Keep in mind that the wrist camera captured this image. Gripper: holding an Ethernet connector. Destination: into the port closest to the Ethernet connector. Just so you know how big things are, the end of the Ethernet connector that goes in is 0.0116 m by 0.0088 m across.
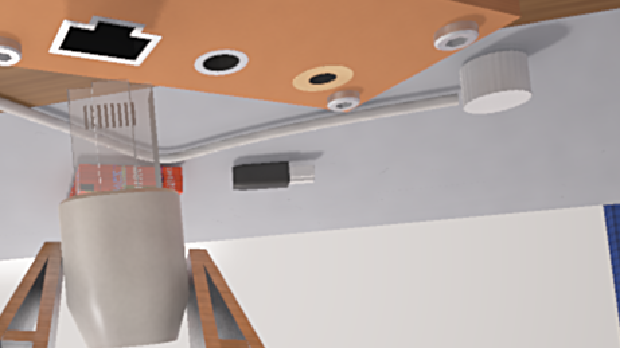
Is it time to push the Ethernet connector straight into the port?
Not yet. Swing the Ethernet connector's back end 4 deg to the left and 5 deg toward the viewer, pivoting on its tip. Twist it 17 deg clockwise, as seen from its back end. Then push it straight in.
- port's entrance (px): (104, 44)
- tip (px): (108, 93)
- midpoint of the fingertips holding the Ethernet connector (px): (125, 260)
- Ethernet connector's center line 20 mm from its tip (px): (121, 233)
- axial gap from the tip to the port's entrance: 7.1 mm
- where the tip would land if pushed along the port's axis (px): (107, 45)
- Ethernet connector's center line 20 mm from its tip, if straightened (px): (111, 232)
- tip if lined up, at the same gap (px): (105, 91)
